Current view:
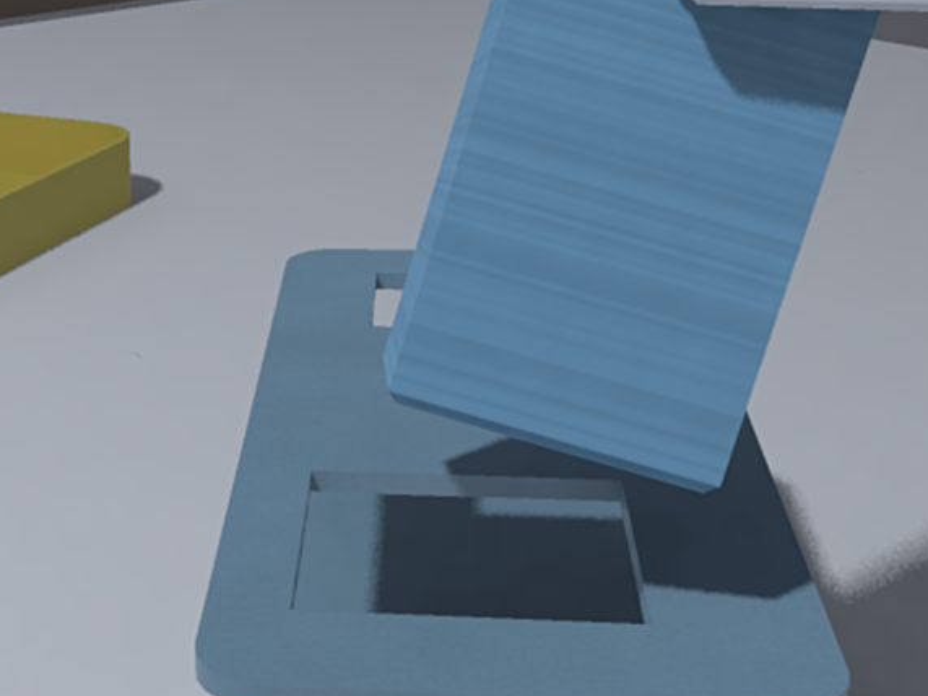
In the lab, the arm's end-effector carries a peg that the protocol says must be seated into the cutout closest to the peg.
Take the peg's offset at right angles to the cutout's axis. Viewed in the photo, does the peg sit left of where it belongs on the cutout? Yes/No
No
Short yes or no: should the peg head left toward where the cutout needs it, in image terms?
Yes
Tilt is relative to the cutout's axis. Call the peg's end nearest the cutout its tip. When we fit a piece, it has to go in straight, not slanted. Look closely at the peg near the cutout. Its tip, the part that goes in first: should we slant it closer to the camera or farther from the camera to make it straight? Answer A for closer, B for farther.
B
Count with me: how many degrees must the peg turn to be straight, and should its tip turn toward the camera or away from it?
15 degrees, away from the camera.
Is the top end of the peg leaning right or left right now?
Right
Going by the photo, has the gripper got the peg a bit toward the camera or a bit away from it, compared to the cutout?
A bit toward the camera, 2.8 mm.
